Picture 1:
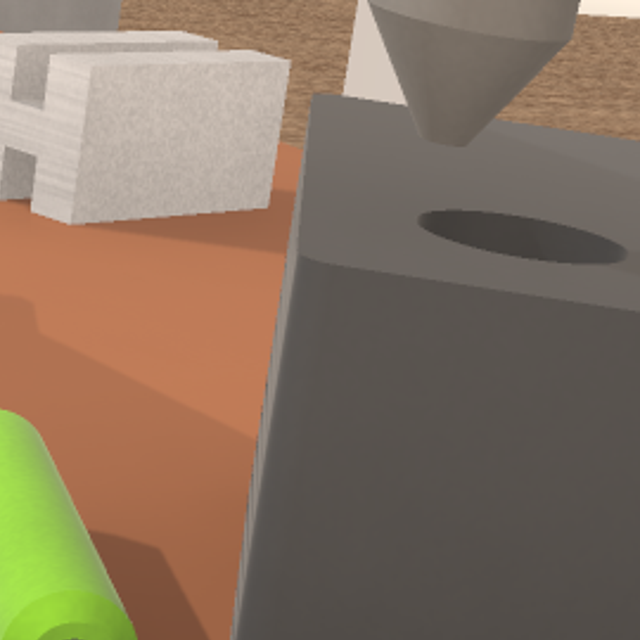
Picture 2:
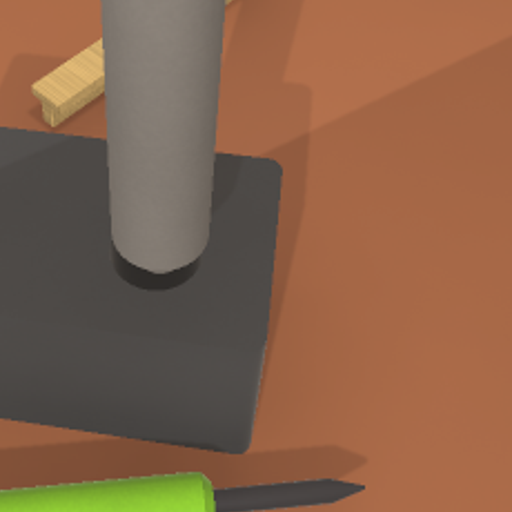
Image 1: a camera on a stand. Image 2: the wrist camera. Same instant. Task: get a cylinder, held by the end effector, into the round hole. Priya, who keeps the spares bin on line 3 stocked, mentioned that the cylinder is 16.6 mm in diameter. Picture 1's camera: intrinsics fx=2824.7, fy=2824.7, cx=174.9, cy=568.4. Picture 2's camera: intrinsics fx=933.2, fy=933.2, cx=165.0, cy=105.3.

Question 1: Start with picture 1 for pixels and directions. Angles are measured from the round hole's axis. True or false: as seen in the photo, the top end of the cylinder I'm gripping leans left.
False
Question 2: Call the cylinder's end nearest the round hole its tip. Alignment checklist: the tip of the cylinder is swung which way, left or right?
left
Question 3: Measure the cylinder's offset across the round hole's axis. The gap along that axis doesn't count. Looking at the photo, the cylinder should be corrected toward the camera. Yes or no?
No
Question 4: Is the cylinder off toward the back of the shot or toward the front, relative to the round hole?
Toward the front
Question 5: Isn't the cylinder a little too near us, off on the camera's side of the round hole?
Yes
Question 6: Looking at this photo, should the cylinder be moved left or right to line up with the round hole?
It should be moved right.
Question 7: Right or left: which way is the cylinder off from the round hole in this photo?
It's off to the left.
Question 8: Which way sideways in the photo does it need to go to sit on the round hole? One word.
right
